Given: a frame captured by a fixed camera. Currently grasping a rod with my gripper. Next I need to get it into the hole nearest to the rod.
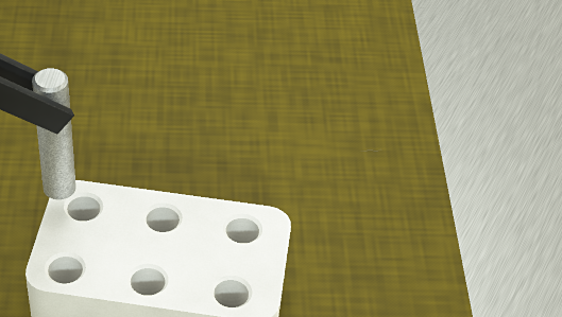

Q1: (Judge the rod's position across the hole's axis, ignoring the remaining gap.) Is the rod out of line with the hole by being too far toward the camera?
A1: No

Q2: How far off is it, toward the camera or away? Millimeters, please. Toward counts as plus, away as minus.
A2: -3.3 mm

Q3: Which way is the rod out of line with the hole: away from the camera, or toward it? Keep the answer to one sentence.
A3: It is out of line away from the camera.

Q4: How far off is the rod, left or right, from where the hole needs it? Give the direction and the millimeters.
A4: 11.5 mm left

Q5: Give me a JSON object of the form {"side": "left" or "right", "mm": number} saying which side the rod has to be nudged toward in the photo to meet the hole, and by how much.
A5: {"side": "right", "mm": 11.5}
